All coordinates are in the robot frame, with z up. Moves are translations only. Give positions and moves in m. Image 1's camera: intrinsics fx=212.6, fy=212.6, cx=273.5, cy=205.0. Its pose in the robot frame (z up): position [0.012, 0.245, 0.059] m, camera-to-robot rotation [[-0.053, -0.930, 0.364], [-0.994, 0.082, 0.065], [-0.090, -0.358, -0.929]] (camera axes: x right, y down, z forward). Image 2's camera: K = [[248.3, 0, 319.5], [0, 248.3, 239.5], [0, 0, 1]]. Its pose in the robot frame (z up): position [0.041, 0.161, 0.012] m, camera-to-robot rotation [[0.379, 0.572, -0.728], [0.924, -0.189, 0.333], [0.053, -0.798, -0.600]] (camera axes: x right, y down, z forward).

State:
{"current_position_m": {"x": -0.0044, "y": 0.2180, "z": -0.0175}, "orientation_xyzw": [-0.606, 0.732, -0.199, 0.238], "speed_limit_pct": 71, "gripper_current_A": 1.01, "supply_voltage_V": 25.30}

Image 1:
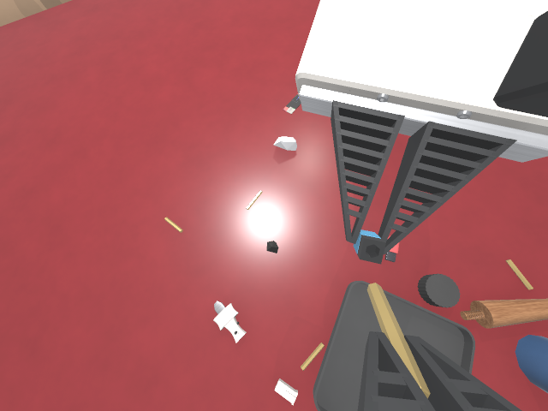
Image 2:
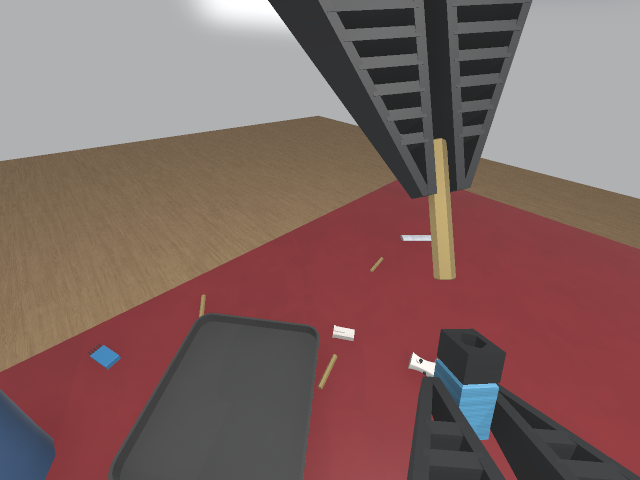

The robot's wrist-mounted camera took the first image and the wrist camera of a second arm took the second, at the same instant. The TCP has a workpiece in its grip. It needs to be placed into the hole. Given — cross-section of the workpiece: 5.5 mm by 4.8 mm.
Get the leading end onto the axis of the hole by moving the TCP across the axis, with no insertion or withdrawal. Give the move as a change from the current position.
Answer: {"x": 0.0105, "y": -0.0024, "z": 0.0053}
